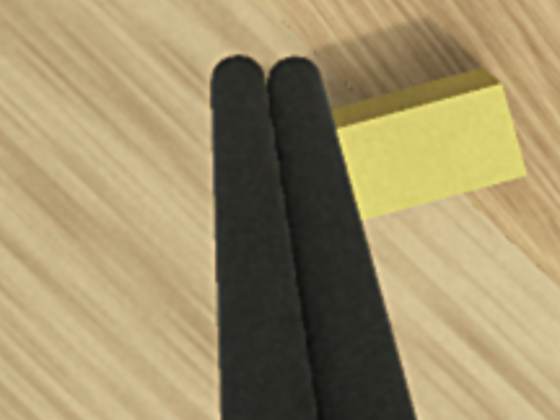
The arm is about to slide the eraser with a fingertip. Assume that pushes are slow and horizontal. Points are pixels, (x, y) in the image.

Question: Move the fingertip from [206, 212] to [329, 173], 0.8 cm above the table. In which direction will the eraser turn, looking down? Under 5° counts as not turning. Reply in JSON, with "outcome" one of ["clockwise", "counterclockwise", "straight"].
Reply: {"outcome": "straight"}
